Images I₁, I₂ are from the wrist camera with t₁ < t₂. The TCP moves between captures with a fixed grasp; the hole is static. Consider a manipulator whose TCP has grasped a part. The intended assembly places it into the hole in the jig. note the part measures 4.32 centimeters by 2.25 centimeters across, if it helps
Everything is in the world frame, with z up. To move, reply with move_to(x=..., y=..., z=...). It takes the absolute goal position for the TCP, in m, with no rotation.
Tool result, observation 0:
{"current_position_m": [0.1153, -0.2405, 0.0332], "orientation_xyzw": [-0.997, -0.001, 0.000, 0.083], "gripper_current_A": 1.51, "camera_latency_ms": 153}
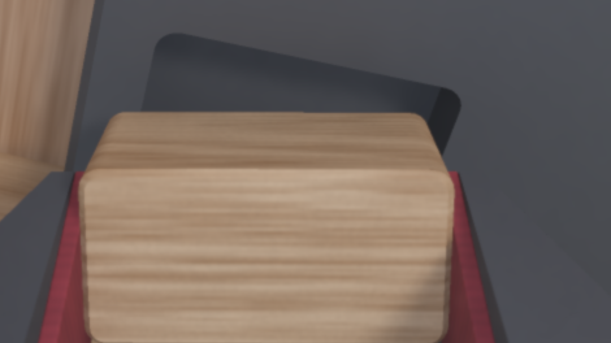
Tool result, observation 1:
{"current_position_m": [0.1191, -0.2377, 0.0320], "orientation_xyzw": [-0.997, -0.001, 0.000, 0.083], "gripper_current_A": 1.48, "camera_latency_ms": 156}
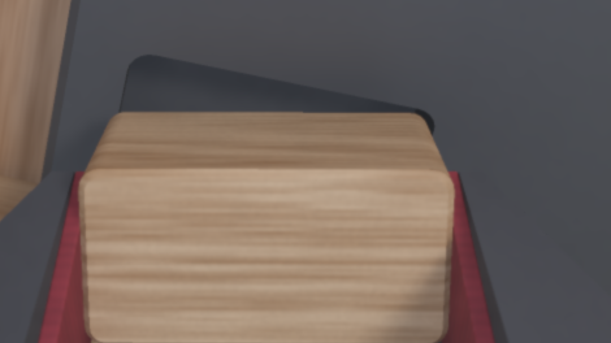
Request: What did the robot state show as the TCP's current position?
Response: [0.1191, -0.2377, 0.0320]
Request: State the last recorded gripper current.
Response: 1.48 A
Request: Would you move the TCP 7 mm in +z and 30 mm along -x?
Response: move_to(x=0.0891, y=-0.2377, z=0.0390)
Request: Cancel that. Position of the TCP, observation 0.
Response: [0.1153, -0.2405, 0.0332]
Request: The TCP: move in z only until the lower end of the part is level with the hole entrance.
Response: move_to(x=0.1191, y=-0.2377, z=0.0235)
